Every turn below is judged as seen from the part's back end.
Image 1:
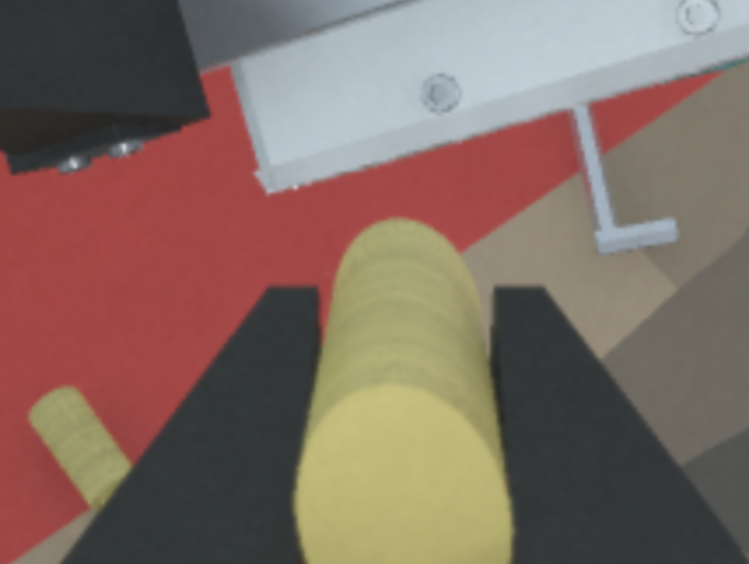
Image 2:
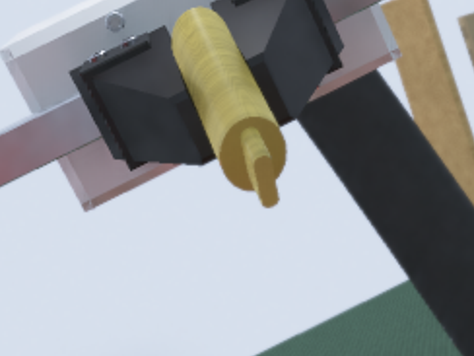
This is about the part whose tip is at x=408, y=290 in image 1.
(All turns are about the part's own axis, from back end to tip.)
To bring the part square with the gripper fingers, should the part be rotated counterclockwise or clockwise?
clockwise
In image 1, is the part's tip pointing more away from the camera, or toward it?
away
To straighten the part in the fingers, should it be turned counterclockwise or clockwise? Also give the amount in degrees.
11° clockwise
